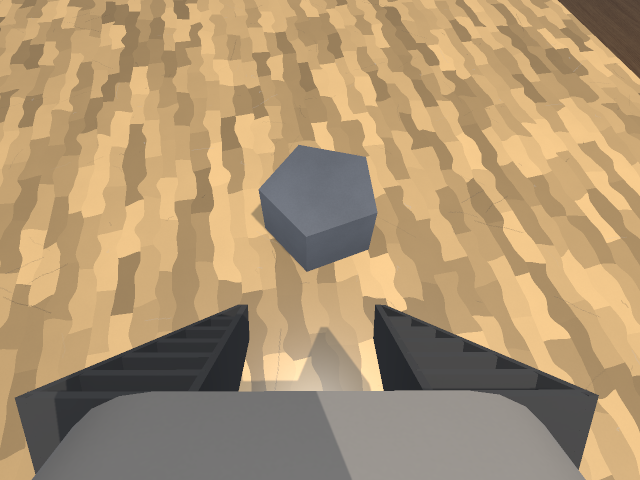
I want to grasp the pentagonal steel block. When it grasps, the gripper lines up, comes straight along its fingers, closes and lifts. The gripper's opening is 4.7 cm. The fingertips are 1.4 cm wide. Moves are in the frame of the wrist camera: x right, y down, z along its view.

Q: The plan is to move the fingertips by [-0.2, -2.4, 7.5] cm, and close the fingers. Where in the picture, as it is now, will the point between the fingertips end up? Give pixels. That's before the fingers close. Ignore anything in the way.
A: [310, 251]

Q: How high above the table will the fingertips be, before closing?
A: 2.1 cm

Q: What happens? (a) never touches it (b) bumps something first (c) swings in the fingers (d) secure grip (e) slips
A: e
